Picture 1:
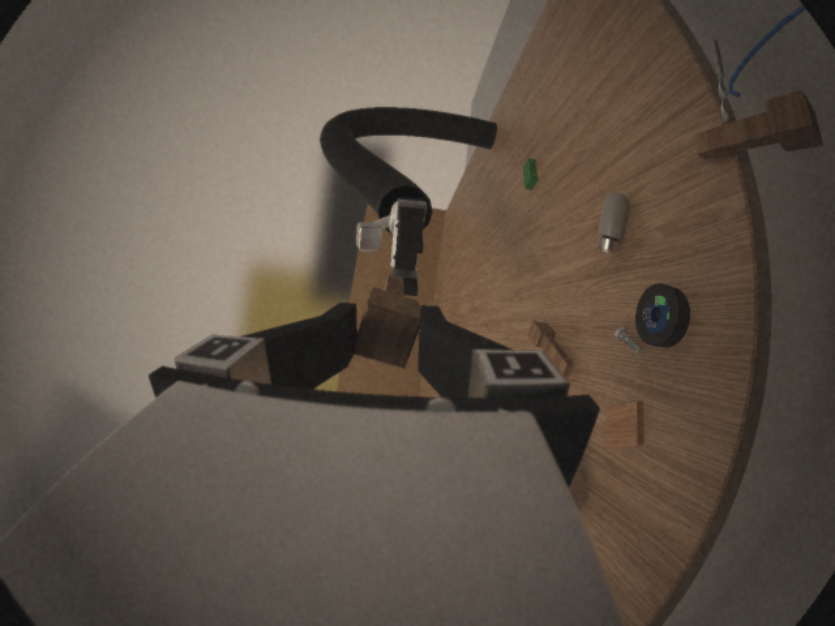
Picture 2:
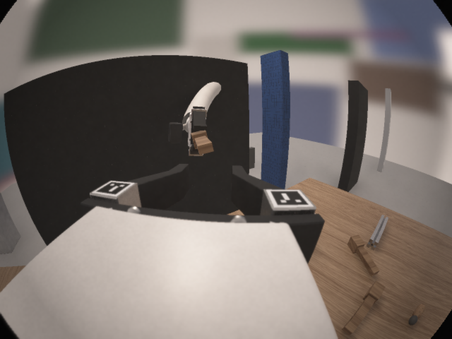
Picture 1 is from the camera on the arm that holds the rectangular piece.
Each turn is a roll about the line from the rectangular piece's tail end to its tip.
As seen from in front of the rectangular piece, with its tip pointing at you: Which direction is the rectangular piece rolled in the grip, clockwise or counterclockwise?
Counterclockwise
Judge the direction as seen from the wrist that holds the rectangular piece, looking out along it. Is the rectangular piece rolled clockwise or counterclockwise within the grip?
Clockwise
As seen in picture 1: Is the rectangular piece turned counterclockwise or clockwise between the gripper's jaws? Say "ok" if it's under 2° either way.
Clockwise
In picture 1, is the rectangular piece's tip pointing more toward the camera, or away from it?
Away
